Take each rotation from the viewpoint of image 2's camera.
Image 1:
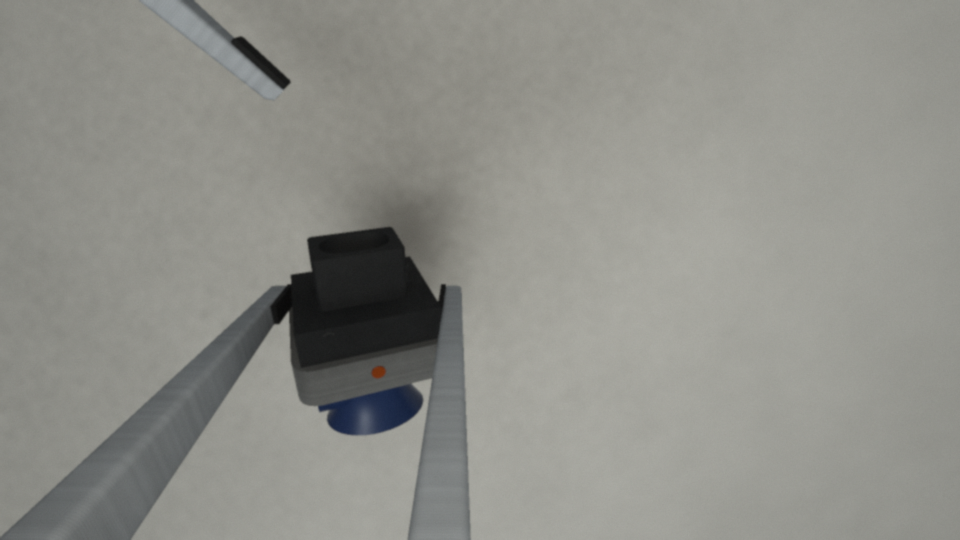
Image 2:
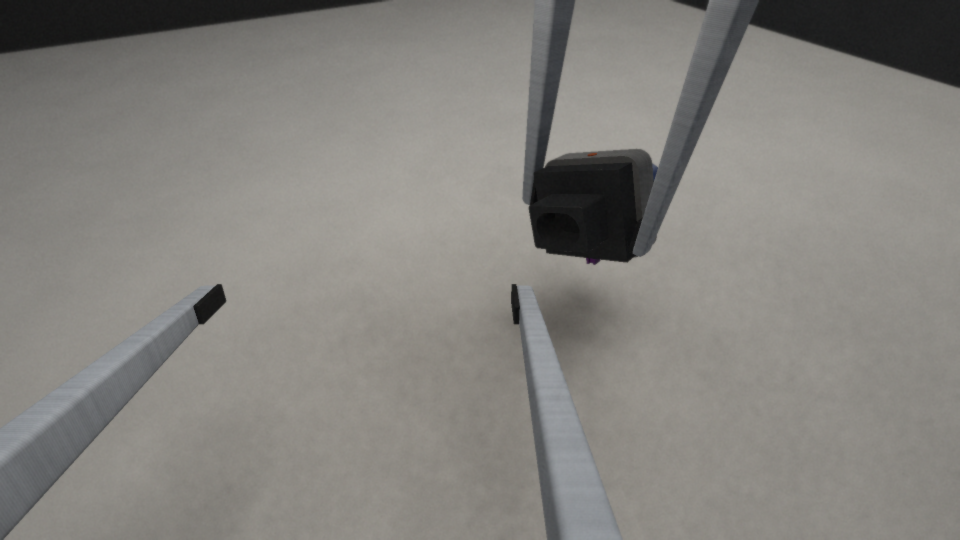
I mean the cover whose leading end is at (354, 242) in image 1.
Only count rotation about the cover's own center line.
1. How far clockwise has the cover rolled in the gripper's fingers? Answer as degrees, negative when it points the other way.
-21
